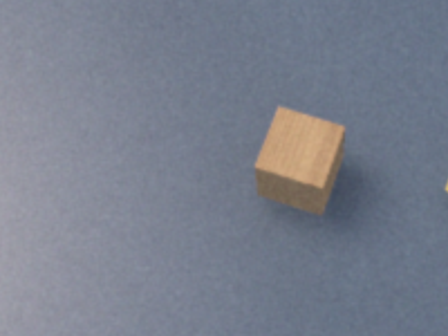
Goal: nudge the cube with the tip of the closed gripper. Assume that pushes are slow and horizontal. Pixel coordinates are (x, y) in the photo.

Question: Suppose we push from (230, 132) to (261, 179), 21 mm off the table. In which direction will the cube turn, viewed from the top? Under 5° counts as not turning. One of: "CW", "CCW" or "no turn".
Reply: CCW
